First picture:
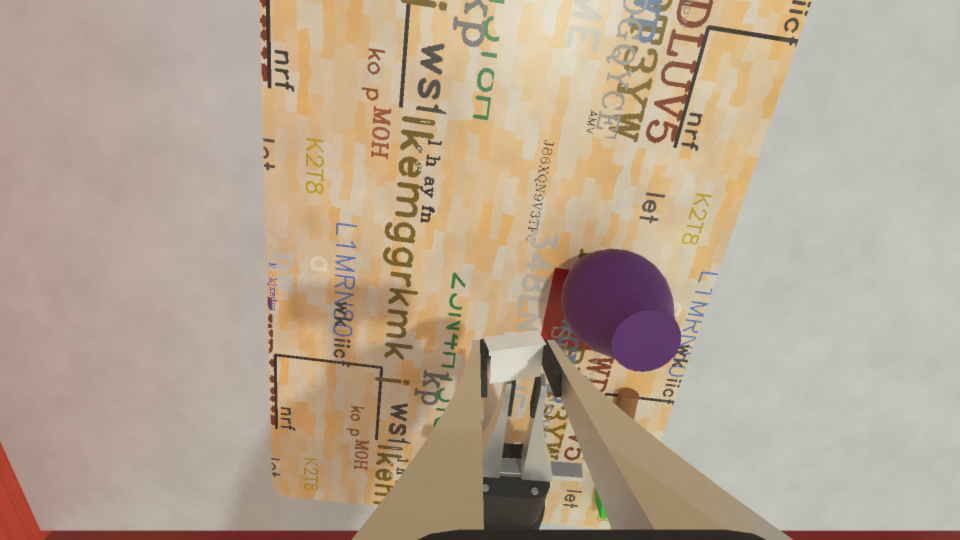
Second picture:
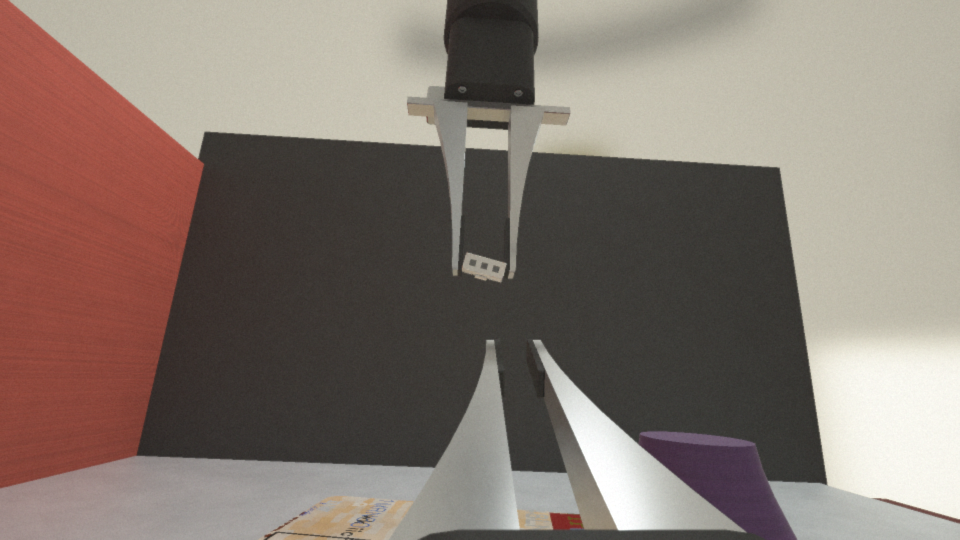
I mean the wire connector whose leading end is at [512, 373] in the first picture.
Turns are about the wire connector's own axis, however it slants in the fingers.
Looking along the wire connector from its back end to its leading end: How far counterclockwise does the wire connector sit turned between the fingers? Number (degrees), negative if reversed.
12

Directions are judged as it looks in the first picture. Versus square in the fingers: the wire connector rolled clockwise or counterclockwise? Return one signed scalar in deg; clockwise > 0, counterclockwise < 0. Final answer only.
-12
